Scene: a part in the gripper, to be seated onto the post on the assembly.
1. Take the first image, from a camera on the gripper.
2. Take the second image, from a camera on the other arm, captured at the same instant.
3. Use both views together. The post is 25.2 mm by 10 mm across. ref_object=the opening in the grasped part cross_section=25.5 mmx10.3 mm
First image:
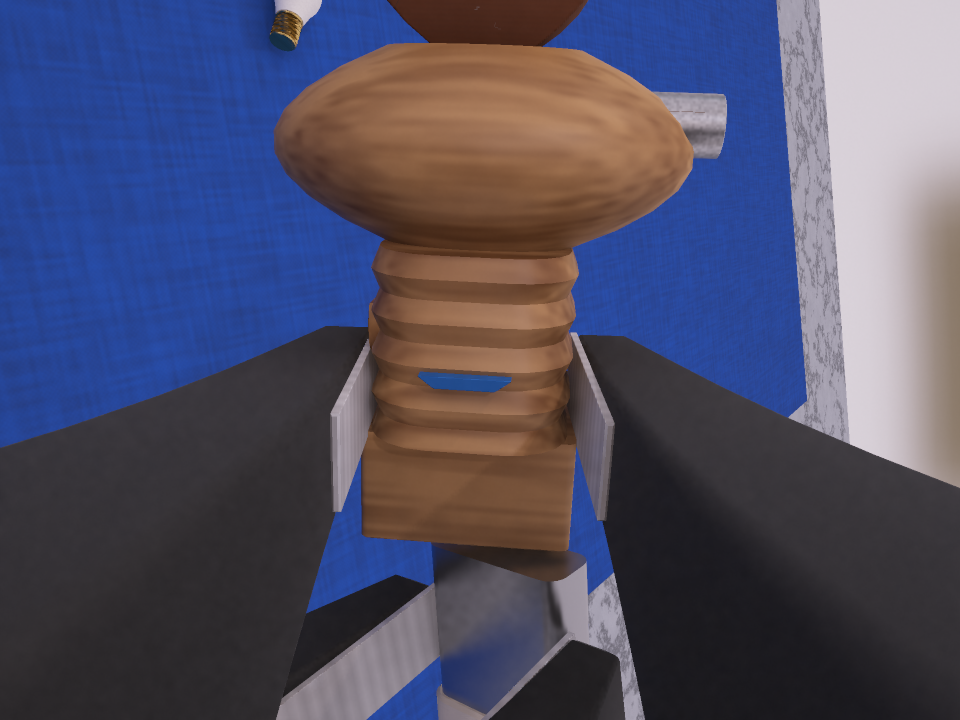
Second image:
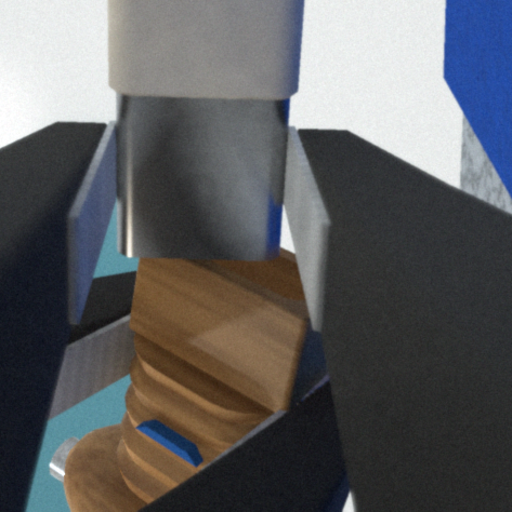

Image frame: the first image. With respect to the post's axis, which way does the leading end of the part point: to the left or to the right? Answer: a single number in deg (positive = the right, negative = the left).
-5
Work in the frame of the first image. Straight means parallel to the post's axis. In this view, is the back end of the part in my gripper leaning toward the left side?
No
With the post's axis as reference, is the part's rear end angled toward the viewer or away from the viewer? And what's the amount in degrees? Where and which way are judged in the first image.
toward, 5°
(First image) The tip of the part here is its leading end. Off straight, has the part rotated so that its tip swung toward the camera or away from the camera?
Away from the camera
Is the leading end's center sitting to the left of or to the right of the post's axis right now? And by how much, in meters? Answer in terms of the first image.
left, 0.0055 m
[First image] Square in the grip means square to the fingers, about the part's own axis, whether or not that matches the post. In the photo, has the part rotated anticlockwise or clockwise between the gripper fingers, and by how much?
It has rotated 5° clockwise between the fingers.
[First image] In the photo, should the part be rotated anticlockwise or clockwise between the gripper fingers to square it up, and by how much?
It should be rotated 5° anticlockwise between the fingers.
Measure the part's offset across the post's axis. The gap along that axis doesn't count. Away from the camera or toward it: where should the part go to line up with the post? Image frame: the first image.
Toward it
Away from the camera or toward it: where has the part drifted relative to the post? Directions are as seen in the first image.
Away from it
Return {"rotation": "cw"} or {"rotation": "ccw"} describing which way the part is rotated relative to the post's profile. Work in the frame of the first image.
{"rotation": "ccw"}
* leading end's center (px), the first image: (468, 519)
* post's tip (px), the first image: (505, 549)
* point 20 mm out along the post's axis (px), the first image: (498, 424)
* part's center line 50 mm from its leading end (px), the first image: (479, 200)
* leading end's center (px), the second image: (247, 258)
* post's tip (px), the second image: (198, 242)
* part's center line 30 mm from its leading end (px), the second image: (216, 409)
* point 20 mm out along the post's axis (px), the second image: (195, 348)
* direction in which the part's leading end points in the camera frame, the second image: [0.16, -0.92, -0.36]
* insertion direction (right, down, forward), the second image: [0.03, -0.93, -0.37]
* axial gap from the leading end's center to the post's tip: 0.0029 m
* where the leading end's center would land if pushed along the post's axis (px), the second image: (248, 242)
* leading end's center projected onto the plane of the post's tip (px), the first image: (469, 536)
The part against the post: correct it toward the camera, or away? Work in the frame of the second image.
toward the camera
